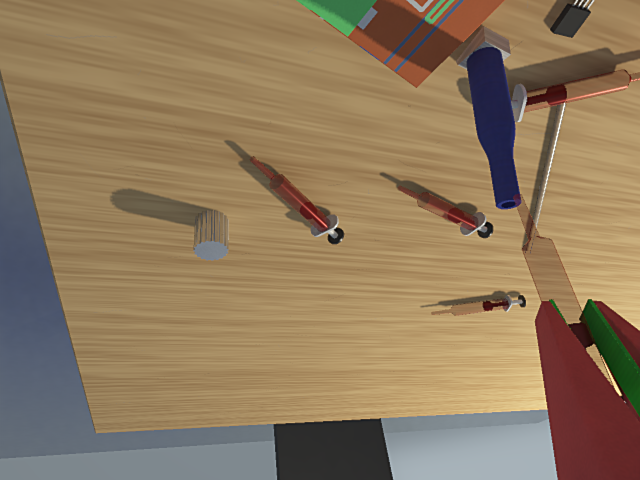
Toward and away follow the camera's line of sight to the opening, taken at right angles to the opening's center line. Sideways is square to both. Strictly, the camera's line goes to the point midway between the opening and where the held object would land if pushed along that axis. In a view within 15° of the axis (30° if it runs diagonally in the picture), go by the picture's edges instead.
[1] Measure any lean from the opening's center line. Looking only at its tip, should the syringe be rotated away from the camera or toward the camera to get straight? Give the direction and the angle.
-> Toward the camera, 7.0°
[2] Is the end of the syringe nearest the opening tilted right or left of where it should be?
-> left
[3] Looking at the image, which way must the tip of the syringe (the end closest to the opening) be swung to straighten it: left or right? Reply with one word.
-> right
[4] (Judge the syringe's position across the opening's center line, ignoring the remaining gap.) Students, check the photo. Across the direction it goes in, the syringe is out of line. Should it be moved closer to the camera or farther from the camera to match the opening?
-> Farther
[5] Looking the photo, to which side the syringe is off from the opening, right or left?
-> Right
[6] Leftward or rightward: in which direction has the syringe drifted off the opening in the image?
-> Rightward
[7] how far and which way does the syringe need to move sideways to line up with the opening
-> 3.6 mm left
